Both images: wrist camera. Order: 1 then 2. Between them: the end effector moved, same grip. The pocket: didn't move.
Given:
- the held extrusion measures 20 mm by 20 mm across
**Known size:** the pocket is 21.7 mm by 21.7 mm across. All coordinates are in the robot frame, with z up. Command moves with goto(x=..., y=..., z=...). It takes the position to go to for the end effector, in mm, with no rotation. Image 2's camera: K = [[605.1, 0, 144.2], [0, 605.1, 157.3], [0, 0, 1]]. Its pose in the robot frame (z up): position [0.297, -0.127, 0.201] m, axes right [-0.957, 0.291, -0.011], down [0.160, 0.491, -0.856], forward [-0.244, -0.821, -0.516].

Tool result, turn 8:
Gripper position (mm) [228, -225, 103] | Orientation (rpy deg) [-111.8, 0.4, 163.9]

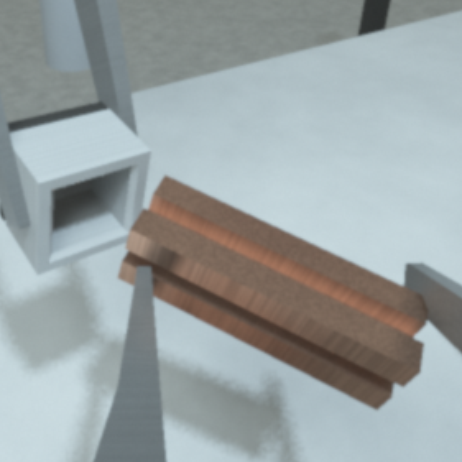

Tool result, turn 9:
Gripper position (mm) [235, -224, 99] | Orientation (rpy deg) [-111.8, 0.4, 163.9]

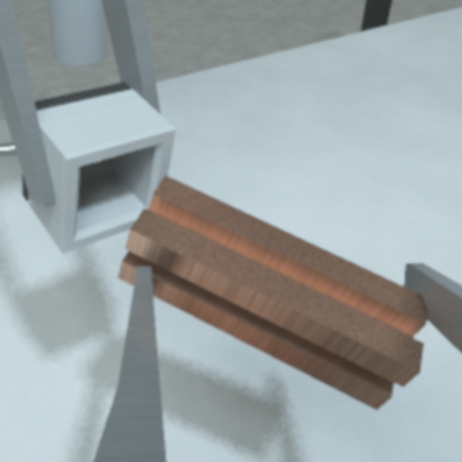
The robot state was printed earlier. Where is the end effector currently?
[235, -224, 99]
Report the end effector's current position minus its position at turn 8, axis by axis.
[7, 1, -4]
